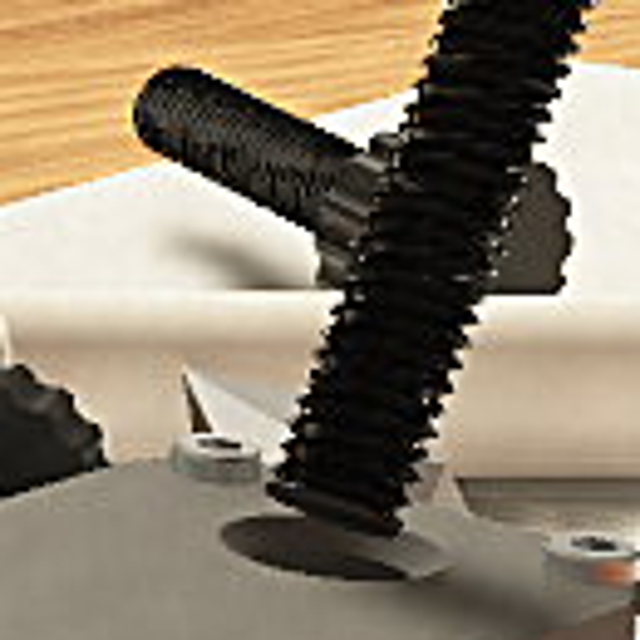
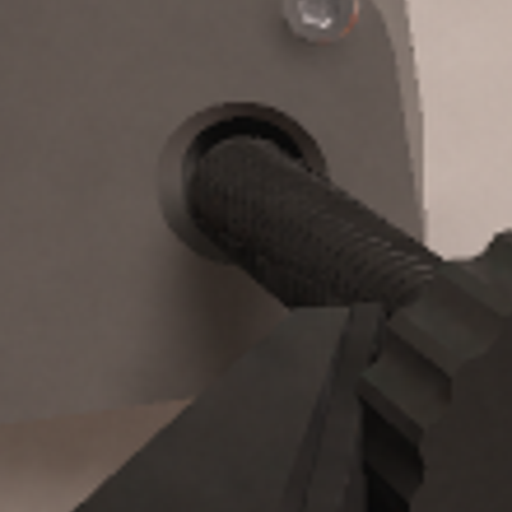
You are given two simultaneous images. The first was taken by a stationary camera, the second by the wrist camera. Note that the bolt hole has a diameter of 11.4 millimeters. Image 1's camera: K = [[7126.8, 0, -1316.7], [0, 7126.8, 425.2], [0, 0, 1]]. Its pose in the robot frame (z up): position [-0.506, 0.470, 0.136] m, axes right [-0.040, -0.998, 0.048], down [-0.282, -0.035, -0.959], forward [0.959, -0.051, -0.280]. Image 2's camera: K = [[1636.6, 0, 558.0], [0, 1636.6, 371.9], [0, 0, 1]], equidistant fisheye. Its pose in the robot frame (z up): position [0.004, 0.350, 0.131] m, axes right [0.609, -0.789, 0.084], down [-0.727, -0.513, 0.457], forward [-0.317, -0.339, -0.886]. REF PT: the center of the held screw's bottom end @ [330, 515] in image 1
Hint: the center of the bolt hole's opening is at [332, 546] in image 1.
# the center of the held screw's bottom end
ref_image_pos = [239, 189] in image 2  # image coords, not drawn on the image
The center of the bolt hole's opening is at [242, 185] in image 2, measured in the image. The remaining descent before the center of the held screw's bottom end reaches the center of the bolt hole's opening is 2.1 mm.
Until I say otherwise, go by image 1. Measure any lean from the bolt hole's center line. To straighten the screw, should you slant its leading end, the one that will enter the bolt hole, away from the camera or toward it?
away
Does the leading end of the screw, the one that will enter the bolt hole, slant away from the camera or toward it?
toward
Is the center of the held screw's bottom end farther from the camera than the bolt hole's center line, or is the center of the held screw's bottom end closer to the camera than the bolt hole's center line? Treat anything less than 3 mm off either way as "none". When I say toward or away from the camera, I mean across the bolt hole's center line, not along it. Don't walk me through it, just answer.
none
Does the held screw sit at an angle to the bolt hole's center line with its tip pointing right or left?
Left
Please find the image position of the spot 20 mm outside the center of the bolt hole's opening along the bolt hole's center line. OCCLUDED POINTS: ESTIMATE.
[366, 264]
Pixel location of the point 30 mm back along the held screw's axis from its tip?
[481, 107]
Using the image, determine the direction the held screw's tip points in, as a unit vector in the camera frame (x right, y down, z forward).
[-0.36, 0.93, -0.05]
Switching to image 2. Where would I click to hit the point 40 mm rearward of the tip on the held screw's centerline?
[453, 354]
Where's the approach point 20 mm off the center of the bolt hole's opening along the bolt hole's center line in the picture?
[217, 279]
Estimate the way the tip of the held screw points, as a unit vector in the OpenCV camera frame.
[-0.51, -0.36, 0.78]
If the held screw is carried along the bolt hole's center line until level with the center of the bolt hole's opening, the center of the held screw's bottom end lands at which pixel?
[241, 180]
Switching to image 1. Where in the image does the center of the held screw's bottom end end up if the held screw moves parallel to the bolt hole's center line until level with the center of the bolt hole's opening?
[326, 545]
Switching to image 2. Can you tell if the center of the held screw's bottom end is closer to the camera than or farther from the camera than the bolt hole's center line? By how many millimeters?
Closer, 0.5 mm
